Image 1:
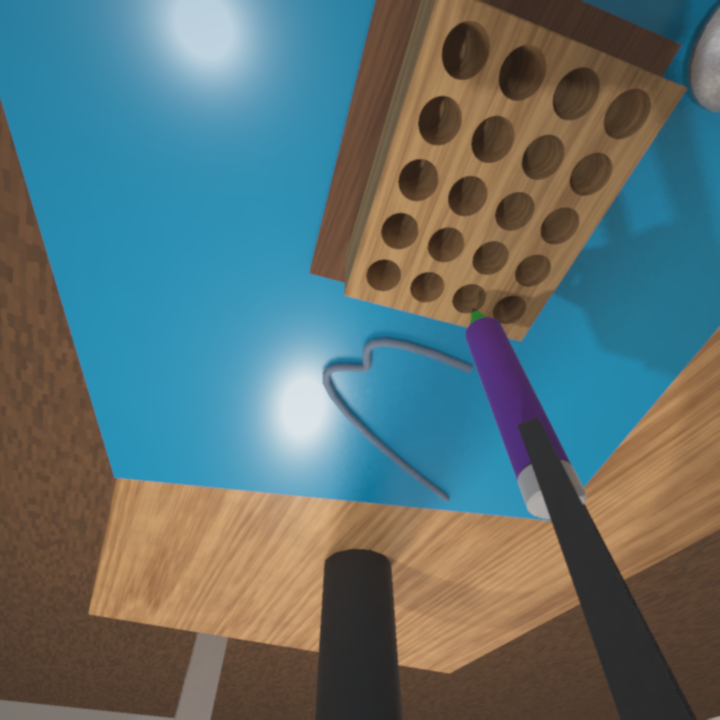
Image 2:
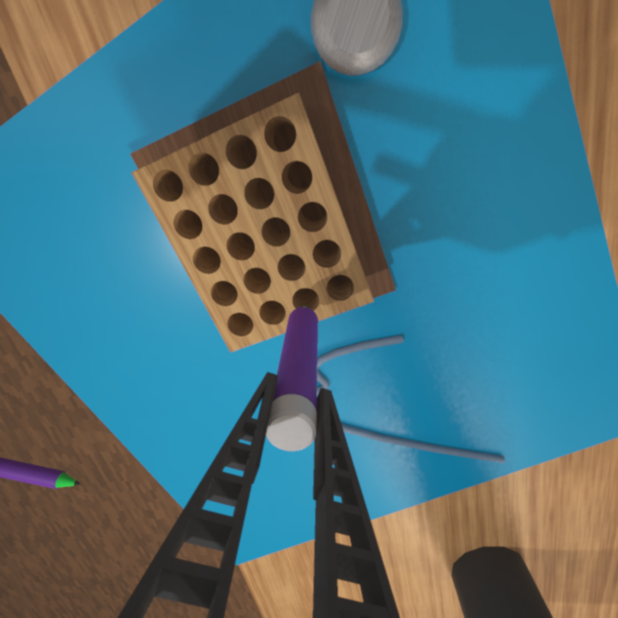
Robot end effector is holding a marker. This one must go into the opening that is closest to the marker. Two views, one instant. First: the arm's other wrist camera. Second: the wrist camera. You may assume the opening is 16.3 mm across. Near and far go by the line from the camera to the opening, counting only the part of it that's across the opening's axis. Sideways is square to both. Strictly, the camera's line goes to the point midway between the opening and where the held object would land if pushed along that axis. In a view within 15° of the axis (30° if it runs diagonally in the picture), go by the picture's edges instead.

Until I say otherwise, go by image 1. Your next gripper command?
It's lined up and straight, so guide it straight in.
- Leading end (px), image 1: (473, 309)
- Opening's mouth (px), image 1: (469, 299)
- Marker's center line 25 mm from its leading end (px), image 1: (487, 340)
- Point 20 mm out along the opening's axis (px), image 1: (478, 321)
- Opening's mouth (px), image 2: (305, 300)
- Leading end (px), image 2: (304, 307)
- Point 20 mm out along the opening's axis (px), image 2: (304, 314)
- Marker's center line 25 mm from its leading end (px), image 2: (302, 325)
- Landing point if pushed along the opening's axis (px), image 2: (305, 300)
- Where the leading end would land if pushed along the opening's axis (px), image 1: (469, 298)

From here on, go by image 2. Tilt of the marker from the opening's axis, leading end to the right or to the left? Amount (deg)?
0°
